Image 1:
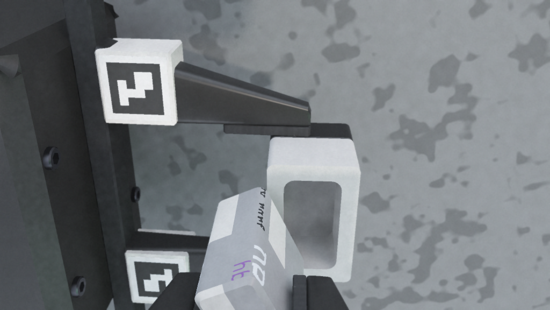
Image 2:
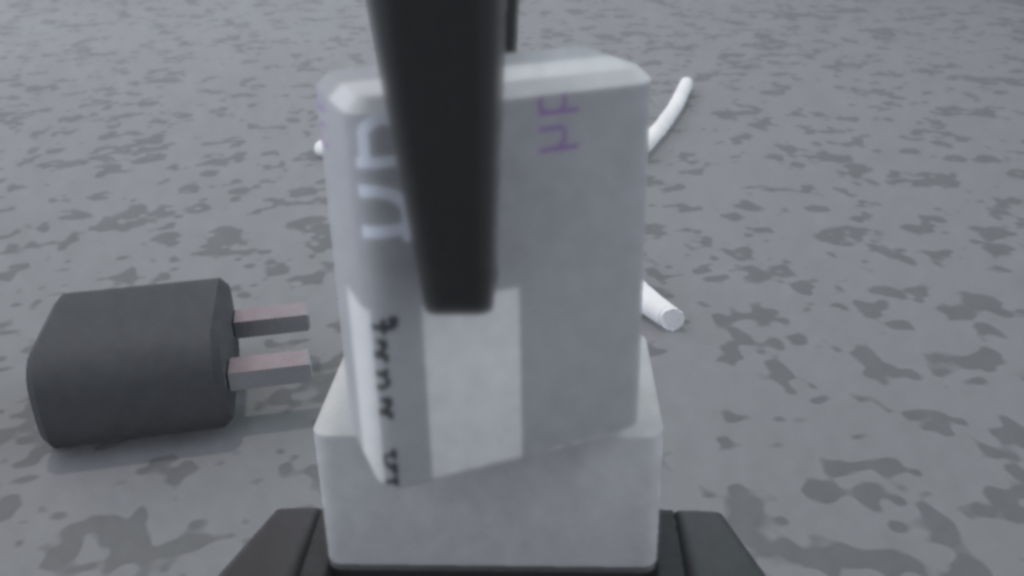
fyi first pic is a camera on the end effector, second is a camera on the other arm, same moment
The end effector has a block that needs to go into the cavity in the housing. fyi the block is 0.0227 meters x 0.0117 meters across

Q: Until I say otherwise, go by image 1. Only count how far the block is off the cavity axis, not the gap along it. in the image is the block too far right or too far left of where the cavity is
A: too far left

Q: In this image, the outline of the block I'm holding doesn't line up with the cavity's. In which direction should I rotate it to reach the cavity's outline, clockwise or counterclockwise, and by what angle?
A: Clockwise, 25°.

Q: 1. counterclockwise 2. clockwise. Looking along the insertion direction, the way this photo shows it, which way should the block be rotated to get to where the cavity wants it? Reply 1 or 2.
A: 2

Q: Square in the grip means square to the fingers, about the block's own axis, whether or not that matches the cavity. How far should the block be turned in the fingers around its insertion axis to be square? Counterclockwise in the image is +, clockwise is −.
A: -25°

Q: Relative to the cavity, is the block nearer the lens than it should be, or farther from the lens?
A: Farther

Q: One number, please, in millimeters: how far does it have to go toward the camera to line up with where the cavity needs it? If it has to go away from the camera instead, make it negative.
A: +0.8 mm
